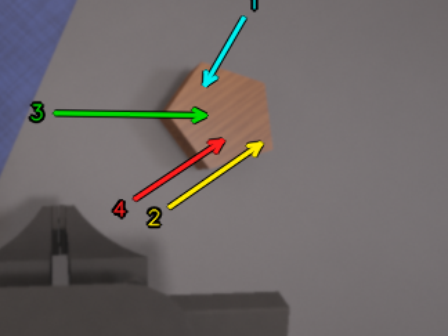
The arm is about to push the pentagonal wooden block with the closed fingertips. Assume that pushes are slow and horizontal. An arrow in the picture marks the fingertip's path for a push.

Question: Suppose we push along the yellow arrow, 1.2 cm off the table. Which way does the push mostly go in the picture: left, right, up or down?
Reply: right

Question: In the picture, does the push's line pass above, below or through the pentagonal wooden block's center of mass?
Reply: Below it

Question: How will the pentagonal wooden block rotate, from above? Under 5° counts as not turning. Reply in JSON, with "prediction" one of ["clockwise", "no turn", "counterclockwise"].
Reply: {"prediction": "counterclockwise"}
